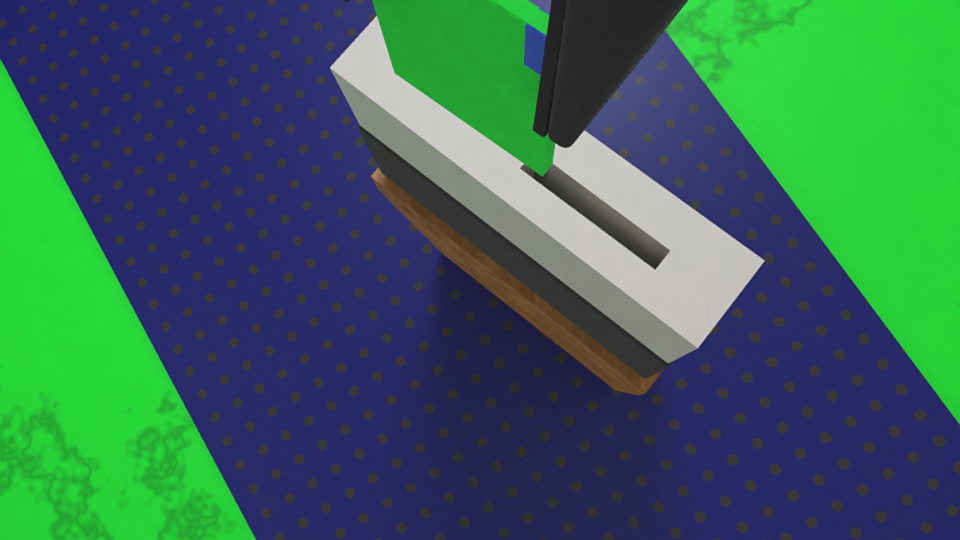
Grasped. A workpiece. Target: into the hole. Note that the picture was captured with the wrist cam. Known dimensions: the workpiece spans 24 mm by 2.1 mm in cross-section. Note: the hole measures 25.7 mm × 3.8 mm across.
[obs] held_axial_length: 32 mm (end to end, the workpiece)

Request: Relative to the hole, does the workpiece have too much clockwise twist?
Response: No.
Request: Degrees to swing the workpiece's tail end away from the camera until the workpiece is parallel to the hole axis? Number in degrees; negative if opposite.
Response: -1
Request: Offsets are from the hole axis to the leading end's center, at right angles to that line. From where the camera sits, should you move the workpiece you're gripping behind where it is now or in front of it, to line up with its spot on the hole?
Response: In front
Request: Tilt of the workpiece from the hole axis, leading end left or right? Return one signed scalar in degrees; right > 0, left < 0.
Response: -1
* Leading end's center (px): (472, 118)
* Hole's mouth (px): (593, 208)
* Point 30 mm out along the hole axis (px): (617, 131)
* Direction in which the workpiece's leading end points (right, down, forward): [0.04, 0.24, 0.97]
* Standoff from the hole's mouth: 20.5 mm
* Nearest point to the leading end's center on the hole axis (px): (608, 161)
